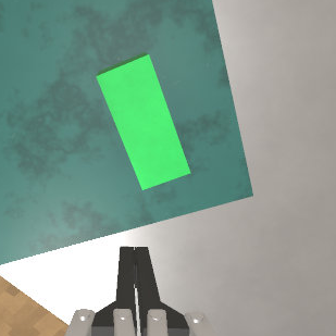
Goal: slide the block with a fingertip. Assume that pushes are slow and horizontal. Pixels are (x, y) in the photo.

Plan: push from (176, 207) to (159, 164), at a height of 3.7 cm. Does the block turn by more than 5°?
No.
